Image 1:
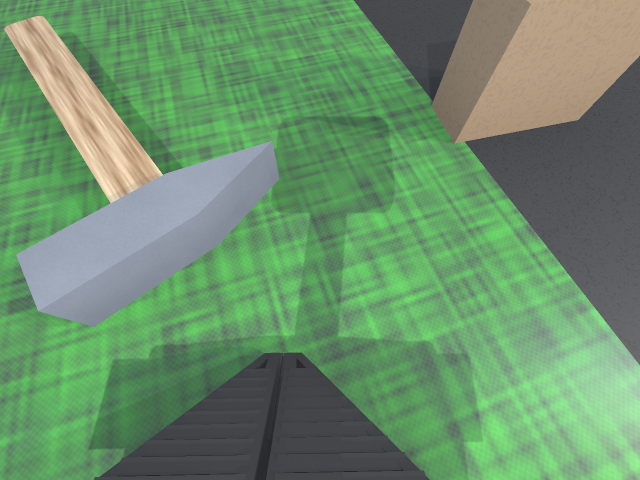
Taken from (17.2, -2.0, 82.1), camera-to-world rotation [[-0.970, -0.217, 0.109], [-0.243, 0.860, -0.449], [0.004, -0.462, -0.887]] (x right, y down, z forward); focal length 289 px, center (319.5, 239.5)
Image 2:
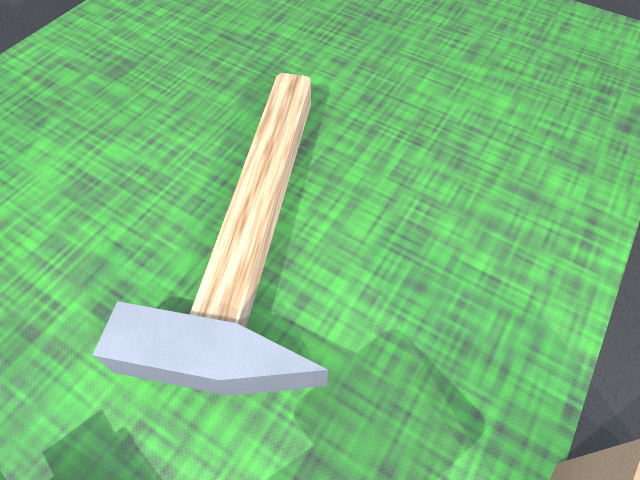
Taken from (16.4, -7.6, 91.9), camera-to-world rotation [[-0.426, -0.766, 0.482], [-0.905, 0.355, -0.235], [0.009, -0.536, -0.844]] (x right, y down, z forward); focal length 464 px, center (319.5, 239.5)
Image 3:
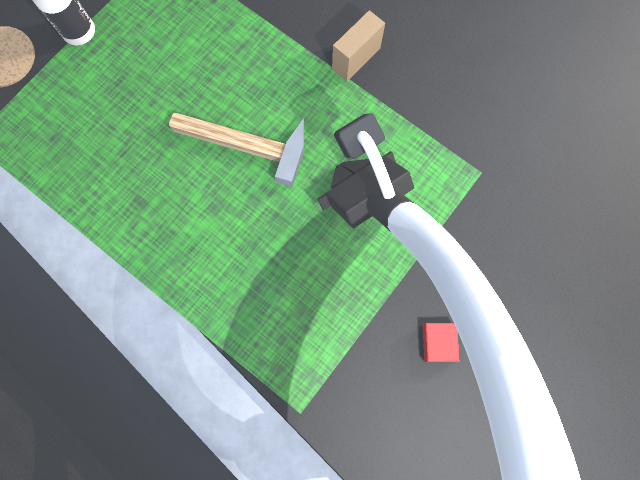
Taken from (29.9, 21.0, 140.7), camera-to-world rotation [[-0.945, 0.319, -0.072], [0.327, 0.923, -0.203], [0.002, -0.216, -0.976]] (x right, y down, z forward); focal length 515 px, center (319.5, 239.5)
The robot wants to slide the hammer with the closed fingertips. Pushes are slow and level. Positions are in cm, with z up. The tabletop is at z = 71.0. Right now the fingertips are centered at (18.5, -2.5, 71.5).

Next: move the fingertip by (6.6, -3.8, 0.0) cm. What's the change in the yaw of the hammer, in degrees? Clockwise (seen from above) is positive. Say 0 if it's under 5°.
0
